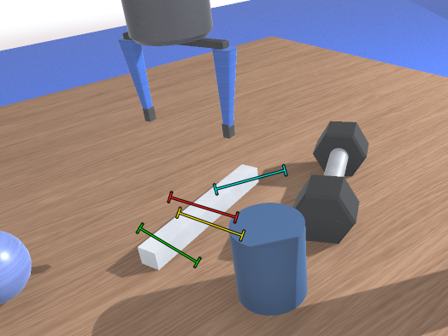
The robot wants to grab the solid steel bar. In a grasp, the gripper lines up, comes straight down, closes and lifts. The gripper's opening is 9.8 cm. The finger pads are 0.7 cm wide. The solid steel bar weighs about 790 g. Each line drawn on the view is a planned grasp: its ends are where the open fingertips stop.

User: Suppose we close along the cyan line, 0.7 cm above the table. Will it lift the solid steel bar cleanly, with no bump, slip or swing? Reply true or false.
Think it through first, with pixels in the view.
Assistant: Open fingertips: (215, 189) and (284, 170)
Way in: clear.
The fingers overlap it by 1.5 cm from their tips.
They meet a corner or a slope.
That's too steep for friction to hold.
Answer: false
